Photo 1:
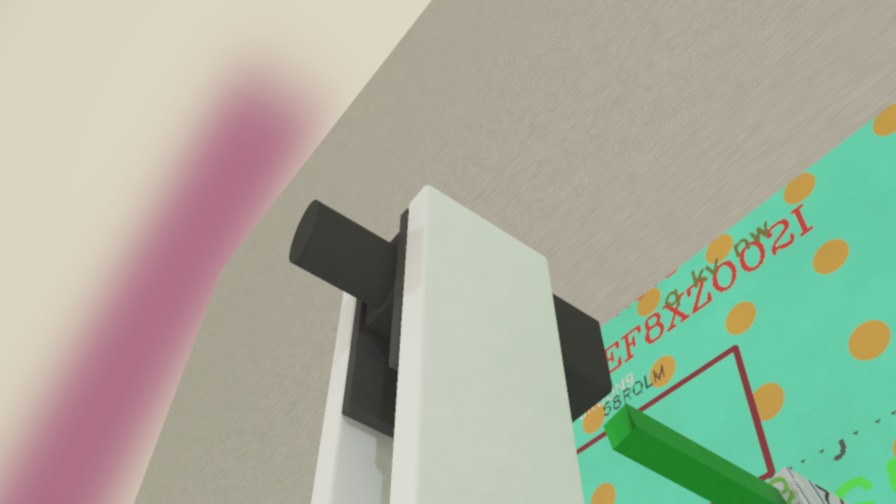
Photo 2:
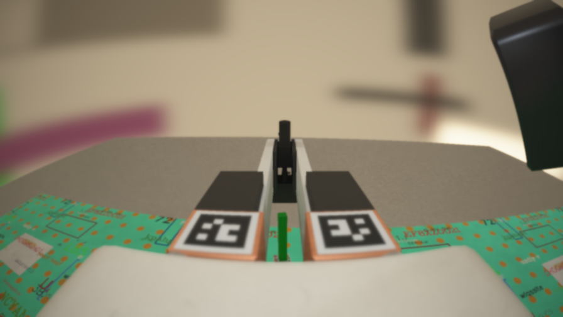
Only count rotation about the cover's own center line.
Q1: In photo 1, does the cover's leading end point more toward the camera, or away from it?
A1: away

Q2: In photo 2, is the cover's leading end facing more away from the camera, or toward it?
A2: away
